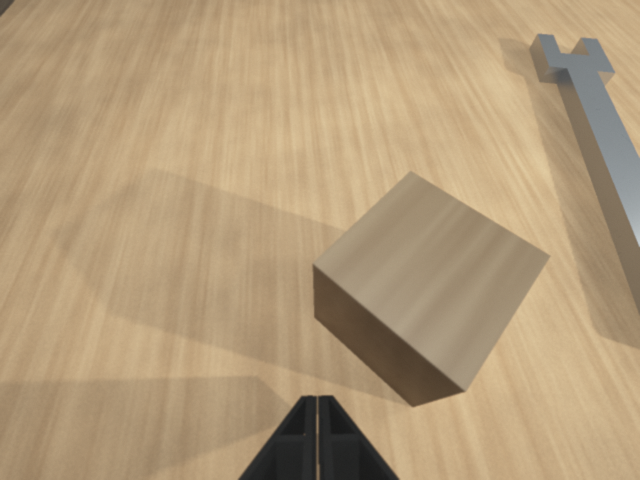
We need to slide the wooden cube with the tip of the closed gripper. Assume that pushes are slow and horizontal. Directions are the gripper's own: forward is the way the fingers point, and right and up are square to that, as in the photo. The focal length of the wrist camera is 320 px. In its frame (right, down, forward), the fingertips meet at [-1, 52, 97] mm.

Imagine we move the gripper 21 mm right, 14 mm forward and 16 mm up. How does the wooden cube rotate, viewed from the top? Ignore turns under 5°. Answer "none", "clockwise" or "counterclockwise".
none

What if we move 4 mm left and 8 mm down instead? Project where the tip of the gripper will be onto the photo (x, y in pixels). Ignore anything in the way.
[306, 434]
